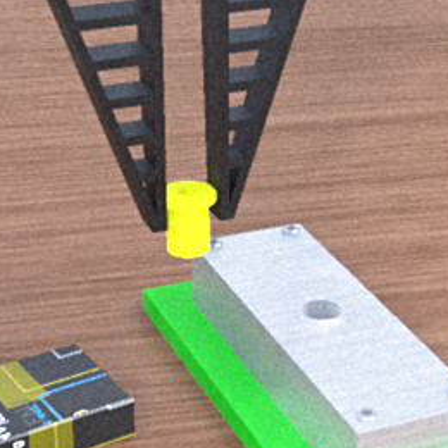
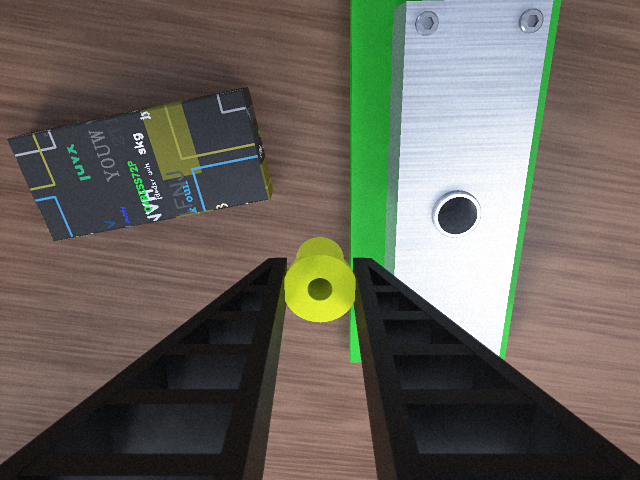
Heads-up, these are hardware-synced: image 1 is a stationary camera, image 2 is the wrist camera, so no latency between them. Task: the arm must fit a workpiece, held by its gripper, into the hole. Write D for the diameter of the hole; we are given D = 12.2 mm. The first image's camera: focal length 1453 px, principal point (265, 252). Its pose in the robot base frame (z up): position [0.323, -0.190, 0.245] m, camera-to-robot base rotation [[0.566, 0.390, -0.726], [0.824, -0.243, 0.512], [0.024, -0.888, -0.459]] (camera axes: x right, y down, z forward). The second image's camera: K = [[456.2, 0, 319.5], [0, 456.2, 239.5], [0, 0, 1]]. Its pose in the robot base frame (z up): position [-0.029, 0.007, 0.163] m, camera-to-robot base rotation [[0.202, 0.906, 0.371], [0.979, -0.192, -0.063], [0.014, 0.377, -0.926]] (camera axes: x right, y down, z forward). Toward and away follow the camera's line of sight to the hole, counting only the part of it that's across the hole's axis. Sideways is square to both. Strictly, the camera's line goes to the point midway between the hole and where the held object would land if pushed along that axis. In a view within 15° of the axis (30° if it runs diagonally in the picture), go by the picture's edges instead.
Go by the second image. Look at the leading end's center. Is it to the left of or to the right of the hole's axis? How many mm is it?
left, 38.9 mm
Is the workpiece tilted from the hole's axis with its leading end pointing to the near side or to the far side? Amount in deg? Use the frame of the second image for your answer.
far side, 2 deg
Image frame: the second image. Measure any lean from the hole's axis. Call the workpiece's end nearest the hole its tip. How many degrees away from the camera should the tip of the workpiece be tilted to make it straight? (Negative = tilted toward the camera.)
-2°
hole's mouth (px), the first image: (321, 309)
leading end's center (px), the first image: (188, 248)
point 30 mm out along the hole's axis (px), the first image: (326, 219)
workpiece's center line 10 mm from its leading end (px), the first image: (187, 215)
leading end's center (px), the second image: (319, 259)
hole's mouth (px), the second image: (457, 215)
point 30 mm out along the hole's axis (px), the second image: (493, 255)
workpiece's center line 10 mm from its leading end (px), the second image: (319, 276)
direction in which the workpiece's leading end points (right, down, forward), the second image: [0.00, -0.34, 0.94]
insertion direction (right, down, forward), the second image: [-0.01, -0.38, 0.93]
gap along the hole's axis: 28.8 mm
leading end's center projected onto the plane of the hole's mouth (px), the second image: (318, 220)
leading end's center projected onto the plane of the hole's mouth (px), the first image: (188, 337)
